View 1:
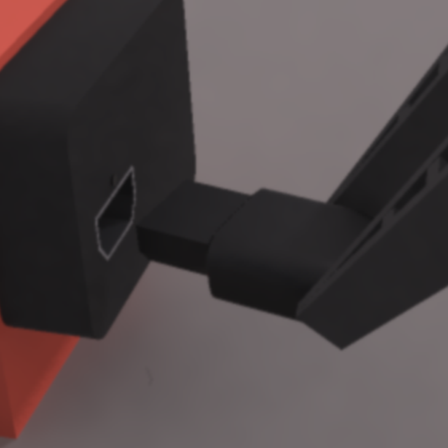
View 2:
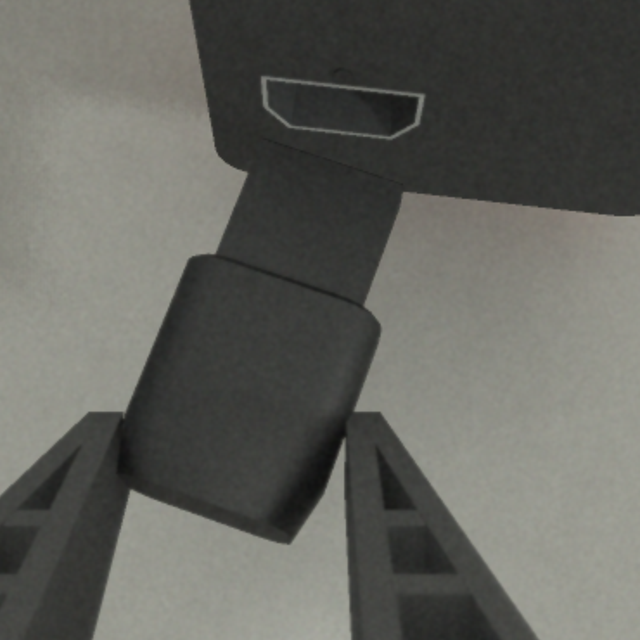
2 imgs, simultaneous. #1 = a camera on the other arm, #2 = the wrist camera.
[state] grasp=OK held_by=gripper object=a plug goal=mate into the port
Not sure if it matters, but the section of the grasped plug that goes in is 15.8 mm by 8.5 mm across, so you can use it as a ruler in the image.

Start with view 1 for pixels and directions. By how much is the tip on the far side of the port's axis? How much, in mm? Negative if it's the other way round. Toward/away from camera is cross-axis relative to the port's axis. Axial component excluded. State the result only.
0.0
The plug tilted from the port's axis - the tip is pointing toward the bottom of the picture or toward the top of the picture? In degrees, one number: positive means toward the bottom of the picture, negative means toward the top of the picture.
-6
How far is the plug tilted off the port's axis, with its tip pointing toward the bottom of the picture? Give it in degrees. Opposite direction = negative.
-6
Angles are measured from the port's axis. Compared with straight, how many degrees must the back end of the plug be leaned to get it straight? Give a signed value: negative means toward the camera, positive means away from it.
+11°
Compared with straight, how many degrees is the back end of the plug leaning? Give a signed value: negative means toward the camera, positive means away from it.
-11°
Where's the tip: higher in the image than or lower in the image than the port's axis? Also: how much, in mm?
0.0 mm
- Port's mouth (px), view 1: [117, 216]
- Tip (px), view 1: [162, 222]
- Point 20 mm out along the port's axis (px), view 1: [229, 230]
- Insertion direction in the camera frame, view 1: [-0.98, -0.12, 0.17]
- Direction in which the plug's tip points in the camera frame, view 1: [-0.91, -0.22, 0.36]
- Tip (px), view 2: [332, 179]
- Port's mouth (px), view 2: [341, 110]
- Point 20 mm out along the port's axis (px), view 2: [319, 280]
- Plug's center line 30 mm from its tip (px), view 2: [235, 431]
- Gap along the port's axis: 8.2 mm
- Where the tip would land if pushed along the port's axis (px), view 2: [341, 110]
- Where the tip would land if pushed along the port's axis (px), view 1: [117, 216]
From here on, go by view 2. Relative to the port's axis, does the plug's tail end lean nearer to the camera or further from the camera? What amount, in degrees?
Nearer, 1°
